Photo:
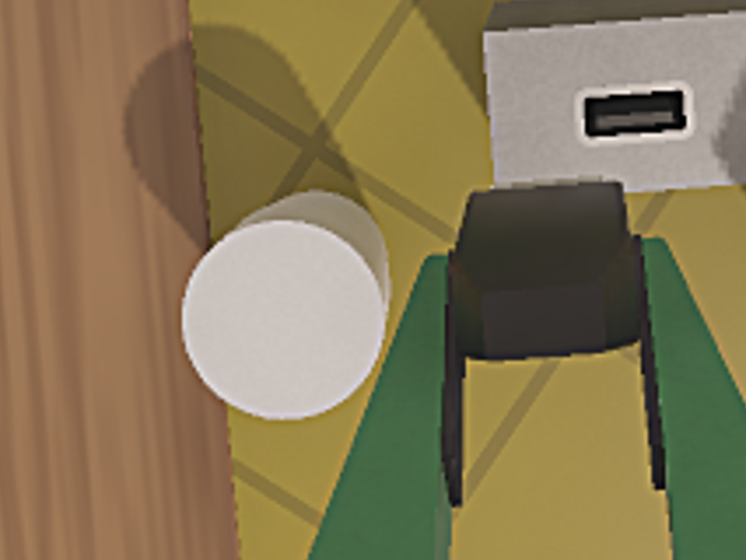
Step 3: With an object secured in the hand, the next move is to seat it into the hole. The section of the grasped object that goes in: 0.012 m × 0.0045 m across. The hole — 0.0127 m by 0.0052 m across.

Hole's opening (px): [634, 113]
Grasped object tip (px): [550, 200]
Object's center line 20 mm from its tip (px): [547, 250]
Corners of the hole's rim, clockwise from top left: [582, 97], [683, 89], [686, 130], [585, 138]
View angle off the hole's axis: 11.0°
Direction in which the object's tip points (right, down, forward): [0.00, -0.06, 1.00]
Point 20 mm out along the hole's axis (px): [641, 147]

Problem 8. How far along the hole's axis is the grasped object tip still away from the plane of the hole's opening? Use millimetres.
Unclear from nearly end-on: probably 14 to 35 mm. A look from the side would help.
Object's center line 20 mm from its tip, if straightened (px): [547, 251]
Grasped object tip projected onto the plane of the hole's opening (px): [553, 142]

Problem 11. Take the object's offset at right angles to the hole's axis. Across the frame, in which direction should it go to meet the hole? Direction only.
right

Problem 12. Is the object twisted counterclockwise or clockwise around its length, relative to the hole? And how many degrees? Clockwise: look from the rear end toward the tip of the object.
0.0°

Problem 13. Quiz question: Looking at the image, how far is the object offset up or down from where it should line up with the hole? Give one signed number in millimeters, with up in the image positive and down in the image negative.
-4 mm

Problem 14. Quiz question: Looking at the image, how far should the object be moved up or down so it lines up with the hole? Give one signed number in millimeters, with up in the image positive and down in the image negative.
+4 mm
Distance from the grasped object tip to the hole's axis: 11 mm
